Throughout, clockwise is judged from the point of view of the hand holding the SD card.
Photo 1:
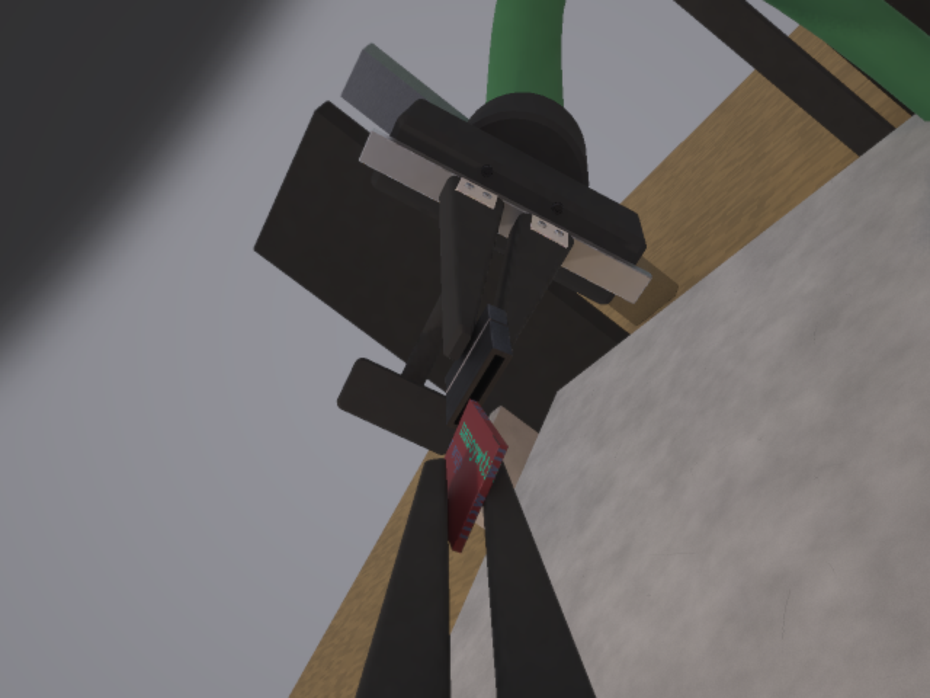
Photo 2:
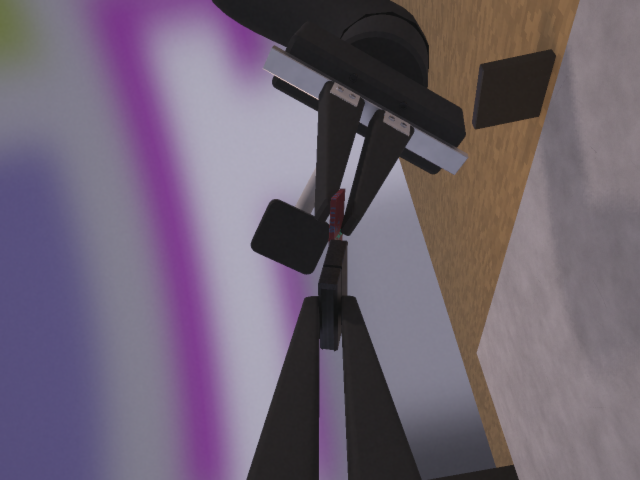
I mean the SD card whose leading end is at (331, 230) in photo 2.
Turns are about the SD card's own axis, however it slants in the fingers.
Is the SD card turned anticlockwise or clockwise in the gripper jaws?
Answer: clockwise
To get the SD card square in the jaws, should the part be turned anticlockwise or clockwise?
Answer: anticlockwise
